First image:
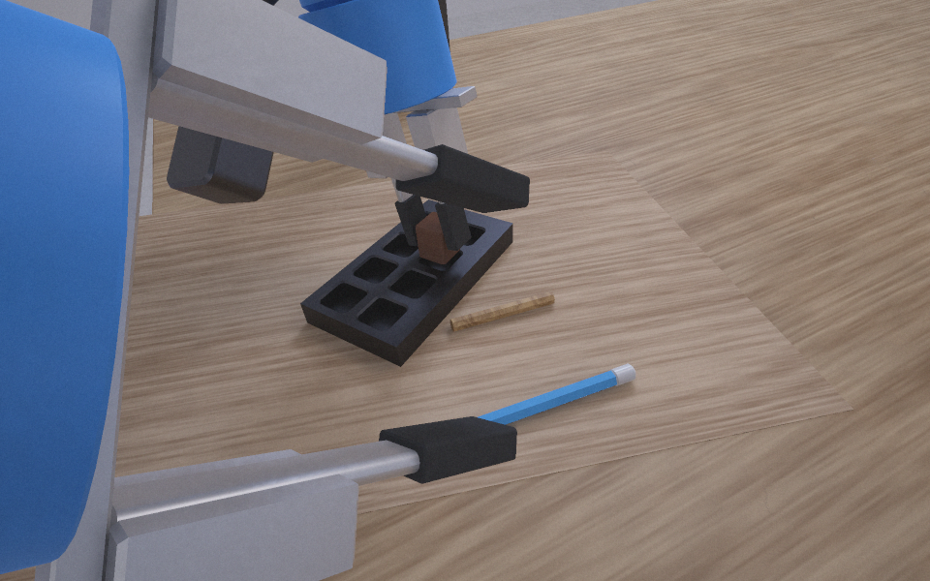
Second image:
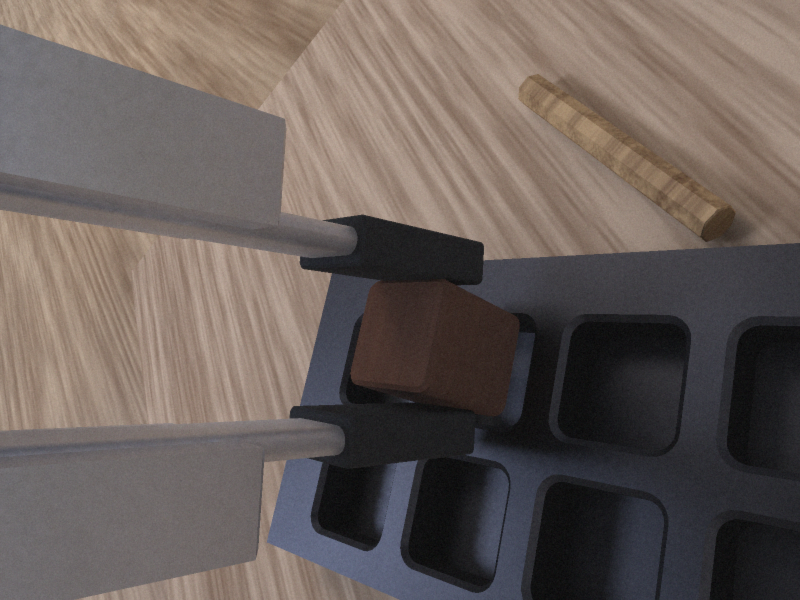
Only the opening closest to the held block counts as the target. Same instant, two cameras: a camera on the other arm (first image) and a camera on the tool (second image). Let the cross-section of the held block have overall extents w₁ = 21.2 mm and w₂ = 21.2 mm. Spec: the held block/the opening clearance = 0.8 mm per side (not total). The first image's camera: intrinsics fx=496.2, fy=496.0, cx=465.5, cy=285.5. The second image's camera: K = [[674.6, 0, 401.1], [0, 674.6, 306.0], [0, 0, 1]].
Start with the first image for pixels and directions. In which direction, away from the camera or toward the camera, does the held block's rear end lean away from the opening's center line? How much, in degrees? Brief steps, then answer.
If it were straight, the held block would be seen about 54° from end-on
It's seen about 54° from end-on
Its rear end leans 54 - 54 = 0°
Final answer: 0 deg

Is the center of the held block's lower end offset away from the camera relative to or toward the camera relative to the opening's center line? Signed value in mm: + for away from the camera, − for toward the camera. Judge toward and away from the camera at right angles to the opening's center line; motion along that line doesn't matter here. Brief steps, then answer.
The first image: leading end at [440, 253], opening at [440, 256]
The second image: leading end at [473, 363], opening at [480, 368]
Let g be the gap along the axis, d the offset away from the first image's camera, and s the offset to the right in the first image
s ≈ 0.2 mm
In the first image it looks 2.2 mm out along the axis: 0.8 g + 0.6 d = 2.2
In the second image it looks -0.6 mm across the axis (down is positive): 0.78 d - 0.63 s = -0.6
Solving: g = 3.2 mm, d = -0.6 mm
Final answer: -0.6

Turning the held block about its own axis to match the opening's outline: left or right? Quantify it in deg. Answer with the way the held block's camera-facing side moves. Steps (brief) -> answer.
Across its leading end, its midline runs from [428, 249] to [452, 257]
Matched to the opening, that would run from [428, 249] to [452, 257]
So it's rolled about 0°
Final answer: 0 deg

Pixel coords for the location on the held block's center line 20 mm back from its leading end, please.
[437, 228]

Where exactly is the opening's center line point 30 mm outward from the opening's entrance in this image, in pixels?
[435, 218]

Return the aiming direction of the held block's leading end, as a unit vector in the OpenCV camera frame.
[0.06, 0.76, 0.65]

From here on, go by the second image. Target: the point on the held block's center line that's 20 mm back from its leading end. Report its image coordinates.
[411, 338]

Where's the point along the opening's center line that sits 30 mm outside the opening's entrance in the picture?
[385, 331]

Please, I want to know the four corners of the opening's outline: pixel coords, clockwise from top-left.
[450, 317], [534, 318], [515, 428], [430, 415]

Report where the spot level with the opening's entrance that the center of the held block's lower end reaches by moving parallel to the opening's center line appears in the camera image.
[482, 366]

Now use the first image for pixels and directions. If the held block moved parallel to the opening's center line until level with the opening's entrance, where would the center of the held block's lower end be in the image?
[440, 256]

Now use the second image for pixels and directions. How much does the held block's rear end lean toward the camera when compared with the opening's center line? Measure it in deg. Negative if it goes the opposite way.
0
